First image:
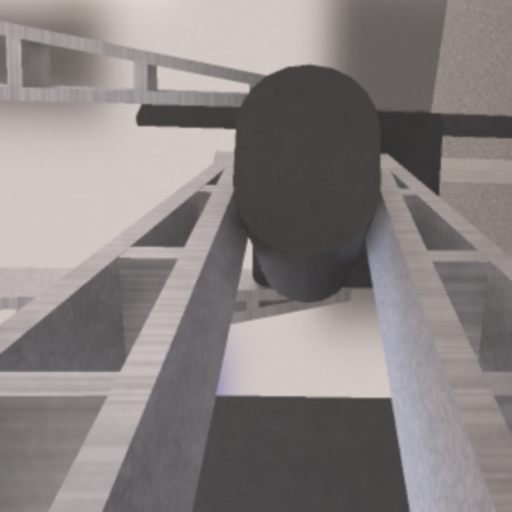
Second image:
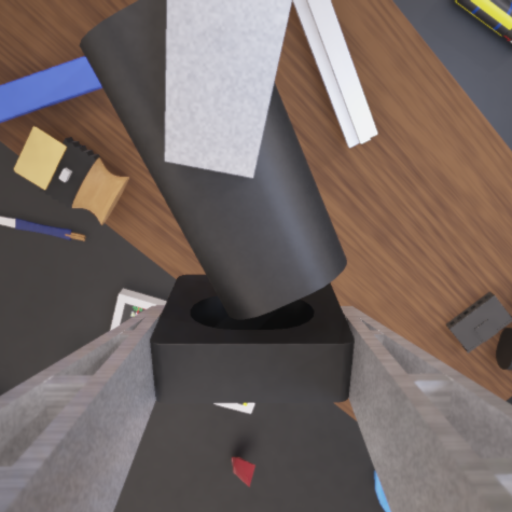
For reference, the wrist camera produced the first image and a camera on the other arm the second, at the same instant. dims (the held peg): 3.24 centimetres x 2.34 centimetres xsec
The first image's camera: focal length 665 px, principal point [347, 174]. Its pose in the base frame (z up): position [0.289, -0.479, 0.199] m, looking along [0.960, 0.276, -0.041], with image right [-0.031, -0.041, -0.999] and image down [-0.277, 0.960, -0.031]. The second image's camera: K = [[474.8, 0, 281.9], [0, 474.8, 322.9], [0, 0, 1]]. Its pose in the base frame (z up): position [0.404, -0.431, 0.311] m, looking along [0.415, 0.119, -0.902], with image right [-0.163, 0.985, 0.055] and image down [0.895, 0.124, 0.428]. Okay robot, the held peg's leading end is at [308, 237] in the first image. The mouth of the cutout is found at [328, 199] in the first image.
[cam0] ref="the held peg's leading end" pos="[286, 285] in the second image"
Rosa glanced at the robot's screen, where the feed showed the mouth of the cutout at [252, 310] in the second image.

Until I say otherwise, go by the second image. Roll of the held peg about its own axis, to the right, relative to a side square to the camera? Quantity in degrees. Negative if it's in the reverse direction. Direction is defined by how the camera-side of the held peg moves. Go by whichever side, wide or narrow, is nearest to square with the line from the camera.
-5
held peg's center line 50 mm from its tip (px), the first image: [307, 179]
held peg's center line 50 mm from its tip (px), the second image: [187, 78]
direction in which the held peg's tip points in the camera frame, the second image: [0.41, 0.82, 0.41]
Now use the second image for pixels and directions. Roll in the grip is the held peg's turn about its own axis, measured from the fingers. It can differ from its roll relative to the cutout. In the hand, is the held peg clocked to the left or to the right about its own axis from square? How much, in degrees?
0°
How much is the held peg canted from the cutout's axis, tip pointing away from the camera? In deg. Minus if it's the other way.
1
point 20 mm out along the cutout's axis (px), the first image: [330, 214]
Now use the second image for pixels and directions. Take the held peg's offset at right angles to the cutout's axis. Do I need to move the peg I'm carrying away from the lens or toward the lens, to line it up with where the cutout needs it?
I need to move it away from the lens.
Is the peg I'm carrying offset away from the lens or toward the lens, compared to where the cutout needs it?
It's offset toward the lens.
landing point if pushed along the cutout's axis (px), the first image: [308, 229]
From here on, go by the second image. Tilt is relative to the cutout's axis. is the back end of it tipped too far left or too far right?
left
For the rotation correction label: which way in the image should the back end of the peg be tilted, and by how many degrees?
Right, 26°
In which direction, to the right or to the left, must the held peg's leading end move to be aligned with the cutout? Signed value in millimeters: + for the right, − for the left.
-8.5
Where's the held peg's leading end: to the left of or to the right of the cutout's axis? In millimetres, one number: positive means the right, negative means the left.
8.5
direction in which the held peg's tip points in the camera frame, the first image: [-0.05, 0.30, 0.95]
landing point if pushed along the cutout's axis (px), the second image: [285, 318]
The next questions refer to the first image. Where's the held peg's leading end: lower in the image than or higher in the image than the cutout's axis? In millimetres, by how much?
lower, 8.1 mm
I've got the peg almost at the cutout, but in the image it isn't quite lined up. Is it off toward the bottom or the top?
bottom
